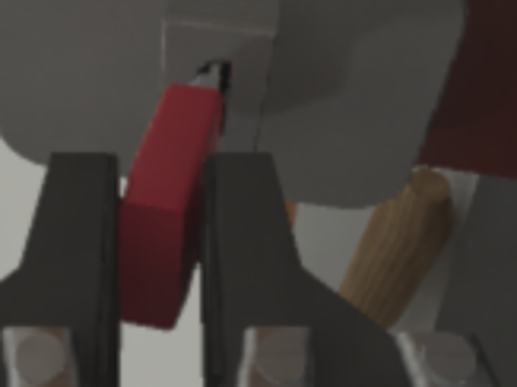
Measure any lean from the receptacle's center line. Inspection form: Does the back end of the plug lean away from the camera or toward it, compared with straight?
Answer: The back end leans 9° toward the camera.

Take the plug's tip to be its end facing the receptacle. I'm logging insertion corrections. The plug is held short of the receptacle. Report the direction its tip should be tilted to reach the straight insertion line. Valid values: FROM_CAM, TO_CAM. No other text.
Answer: TO_CAM

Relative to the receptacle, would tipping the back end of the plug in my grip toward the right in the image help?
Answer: Yes

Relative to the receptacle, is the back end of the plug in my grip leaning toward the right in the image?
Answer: No

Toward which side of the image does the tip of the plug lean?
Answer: Right

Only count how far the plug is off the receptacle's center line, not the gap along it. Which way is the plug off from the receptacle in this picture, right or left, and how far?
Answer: Left, 1.0 mm
